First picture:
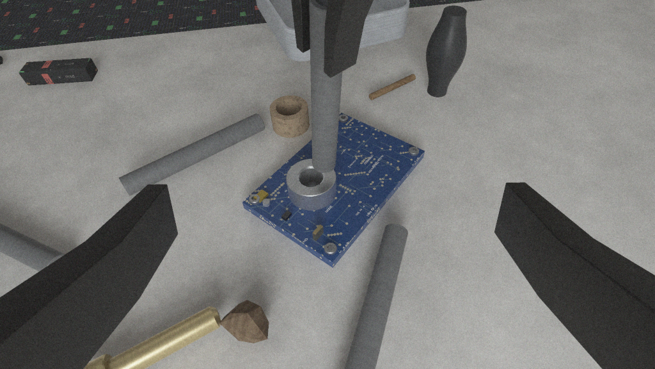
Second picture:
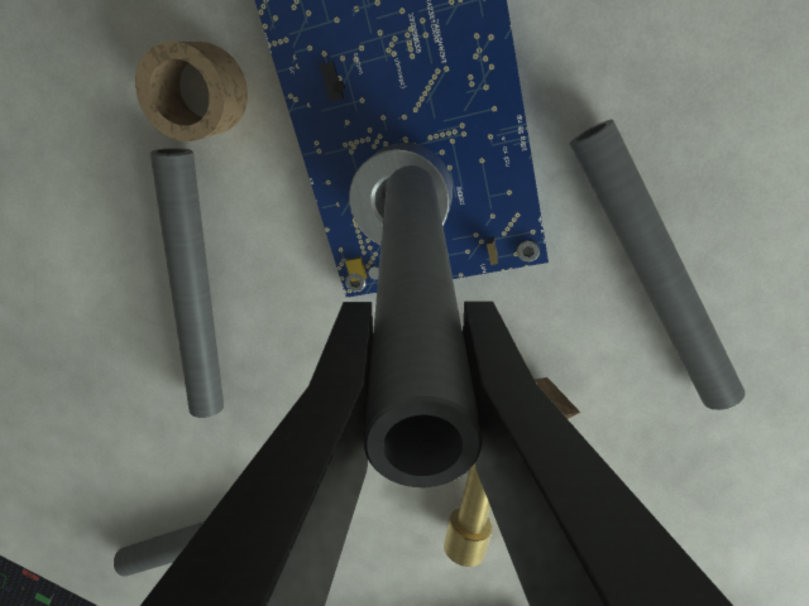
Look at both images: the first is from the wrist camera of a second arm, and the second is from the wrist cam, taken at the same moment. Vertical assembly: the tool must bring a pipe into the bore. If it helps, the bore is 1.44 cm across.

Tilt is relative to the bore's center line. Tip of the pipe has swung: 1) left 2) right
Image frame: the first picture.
1

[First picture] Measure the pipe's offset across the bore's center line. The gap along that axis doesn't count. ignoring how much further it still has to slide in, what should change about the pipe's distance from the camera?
make it farther

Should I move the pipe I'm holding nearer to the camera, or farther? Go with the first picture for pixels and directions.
I should move it farther.

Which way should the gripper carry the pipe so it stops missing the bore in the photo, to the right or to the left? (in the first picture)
It should carry it to the left.

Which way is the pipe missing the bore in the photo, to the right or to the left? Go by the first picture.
It's missing it to the right.

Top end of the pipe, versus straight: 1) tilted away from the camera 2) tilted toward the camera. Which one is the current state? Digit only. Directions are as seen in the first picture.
2

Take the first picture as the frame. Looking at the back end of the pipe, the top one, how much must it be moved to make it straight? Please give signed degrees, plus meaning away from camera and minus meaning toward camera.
+9°
